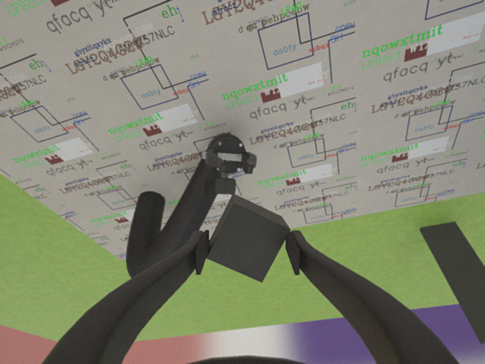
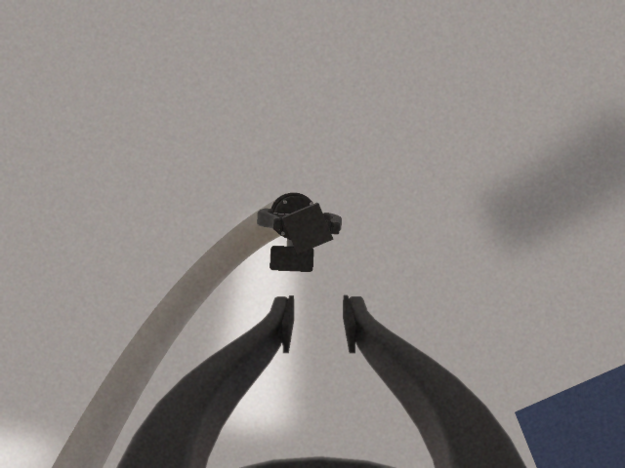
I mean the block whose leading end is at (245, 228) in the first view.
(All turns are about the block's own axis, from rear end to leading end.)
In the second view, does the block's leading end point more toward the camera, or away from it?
toward

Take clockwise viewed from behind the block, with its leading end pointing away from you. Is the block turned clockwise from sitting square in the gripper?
yes
